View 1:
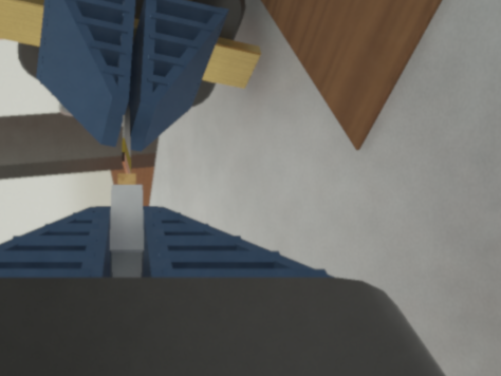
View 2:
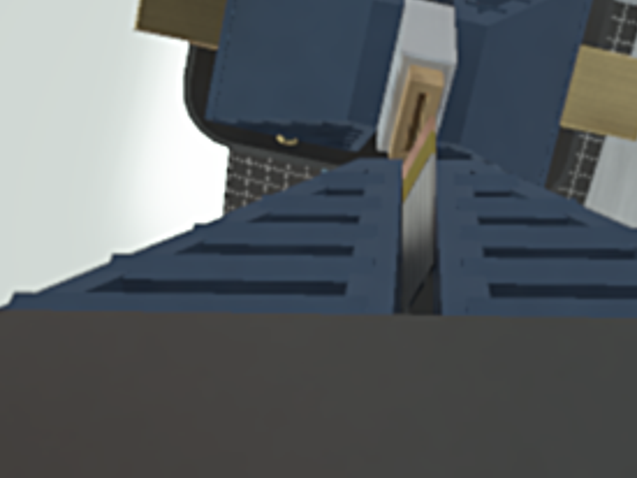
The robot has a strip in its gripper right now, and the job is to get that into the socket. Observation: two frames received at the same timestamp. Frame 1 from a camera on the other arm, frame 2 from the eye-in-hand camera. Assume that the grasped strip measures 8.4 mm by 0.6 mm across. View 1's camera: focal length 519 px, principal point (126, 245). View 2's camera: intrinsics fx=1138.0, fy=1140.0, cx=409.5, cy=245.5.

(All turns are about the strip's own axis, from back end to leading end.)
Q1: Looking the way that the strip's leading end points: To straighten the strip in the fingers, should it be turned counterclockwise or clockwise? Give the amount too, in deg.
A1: counterclockwise, 25 deg
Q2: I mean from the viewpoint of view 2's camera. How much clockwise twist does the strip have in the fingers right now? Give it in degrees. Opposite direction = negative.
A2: 25
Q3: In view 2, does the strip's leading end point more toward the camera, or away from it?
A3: away
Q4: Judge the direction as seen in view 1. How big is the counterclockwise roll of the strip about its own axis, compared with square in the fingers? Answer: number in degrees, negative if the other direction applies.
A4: 25
